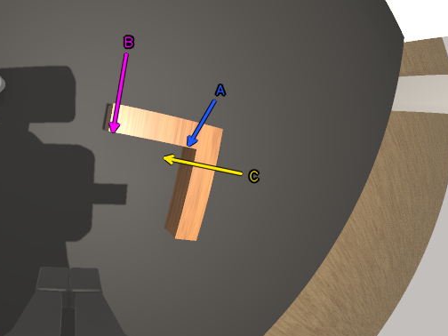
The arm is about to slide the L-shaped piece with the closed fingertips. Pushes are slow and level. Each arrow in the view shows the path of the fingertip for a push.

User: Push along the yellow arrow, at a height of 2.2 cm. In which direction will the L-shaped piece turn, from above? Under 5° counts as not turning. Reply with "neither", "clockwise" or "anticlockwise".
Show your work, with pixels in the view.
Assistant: The push goes from [241, 173] to [165, 158].
In the view, it goes mostly left.
The center of mass is at [176, 158].
The push's line passes through the center of mass.
Pushing left, through the center of mass, slides it with almost no turn.
Answer: neither
